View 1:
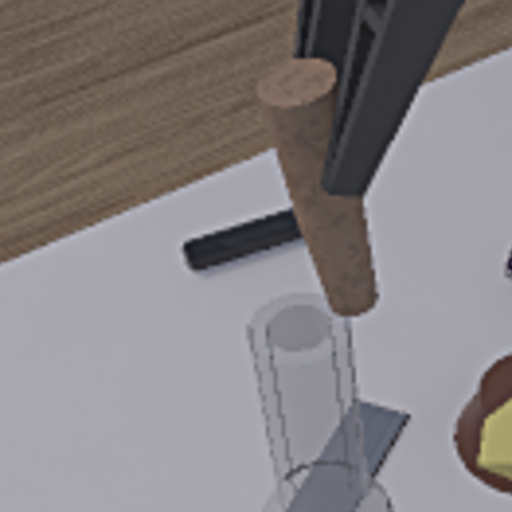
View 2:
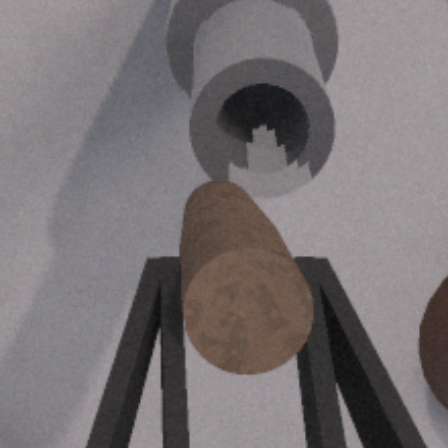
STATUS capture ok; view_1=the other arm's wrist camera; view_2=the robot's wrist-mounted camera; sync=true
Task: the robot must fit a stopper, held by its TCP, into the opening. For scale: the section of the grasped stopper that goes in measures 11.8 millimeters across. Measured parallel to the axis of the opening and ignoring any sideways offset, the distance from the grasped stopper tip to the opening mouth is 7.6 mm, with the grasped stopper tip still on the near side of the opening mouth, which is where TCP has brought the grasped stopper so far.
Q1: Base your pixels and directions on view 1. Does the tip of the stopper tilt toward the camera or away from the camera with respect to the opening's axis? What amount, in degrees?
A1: toward, 1 degree
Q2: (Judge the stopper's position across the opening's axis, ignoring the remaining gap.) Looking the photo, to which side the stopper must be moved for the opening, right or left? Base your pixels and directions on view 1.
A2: Left
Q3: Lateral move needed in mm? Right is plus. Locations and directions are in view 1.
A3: -10 mm
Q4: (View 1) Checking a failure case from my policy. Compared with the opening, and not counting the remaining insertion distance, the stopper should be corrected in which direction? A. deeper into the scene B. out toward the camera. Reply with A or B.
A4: A
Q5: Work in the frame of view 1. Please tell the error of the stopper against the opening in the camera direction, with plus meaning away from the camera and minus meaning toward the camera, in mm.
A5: -2 mm
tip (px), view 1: (353, 299)
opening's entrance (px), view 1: (298, 327)
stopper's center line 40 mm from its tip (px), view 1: (304, 112)
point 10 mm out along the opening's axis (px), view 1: (293, 287)
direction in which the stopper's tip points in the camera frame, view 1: [0.18, 0.64, 0.75]
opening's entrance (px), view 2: (262, 129)
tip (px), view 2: (219, 214)
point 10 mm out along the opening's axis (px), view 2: (264, 149)
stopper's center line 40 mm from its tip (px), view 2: (243, 296)
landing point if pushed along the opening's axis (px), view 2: (219, 196)
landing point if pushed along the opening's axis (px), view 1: (356, 330)
